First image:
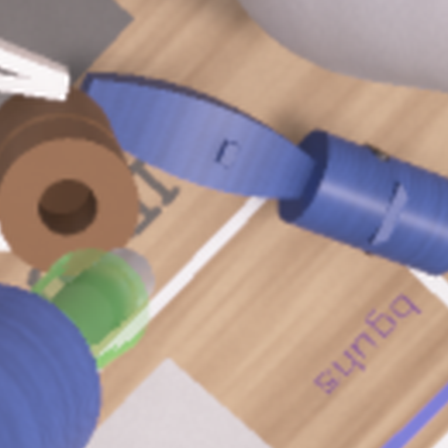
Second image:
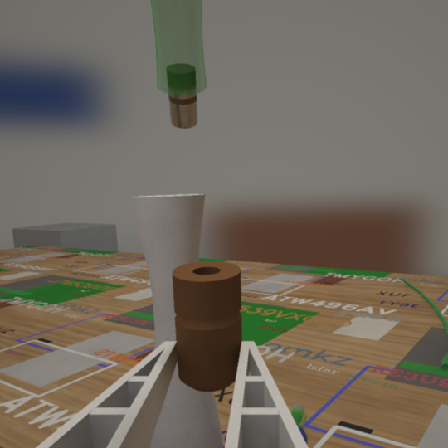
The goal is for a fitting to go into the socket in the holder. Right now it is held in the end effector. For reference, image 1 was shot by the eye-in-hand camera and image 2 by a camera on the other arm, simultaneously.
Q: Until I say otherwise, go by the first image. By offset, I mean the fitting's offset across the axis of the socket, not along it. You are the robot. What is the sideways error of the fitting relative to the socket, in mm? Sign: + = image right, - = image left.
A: +2.9 mm

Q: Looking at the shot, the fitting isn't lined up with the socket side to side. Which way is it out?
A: Right

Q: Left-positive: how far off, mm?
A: -2.9 mm

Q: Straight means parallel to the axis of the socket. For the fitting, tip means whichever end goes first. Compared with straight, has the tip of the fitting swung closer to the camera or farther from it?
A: farther

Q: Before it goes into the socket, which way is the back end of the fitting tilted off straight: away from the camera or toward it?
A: The back end is tilted 9° toward the camera.

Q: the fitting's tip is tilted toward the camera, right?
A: no

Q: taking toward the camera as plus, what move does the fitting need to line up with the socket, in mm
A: -2.1 mm

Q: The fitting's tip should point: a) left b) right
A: a
